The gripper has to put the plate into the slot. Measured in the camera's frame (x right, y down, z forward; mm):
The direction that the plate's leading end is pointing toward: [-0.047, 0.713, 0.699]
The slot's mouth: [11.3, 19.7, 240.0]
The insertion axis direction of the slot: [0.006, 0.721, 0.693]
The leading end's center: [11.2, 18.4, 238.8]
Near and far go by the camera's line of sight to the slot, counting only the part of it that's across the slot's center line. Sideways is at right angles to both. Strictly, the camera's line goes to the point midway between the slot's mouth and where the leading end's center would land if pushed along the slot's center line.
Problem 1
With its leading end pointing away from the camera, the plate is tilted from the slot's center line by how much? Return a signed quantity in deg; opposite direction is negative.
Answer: 0
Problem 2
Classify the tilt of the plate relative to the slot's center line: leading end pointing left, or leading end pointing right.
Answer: left
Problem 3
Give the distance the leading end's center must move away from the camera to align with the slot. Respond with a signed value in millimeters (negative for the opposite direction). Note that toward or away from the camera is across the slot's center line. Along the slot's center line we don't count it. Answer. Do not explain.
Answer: -0.1
